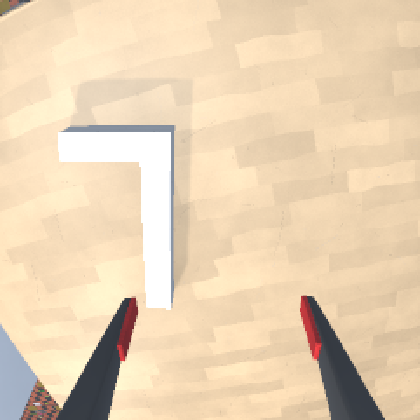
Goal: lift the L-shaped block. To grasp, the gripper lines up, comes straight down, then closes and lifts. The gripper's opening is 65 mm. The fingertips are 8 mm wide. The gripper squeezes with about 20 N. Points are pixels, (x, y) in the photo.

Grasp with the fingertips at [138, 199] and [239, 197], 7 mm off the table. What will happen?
It's held firmly, and lifts cleanly.
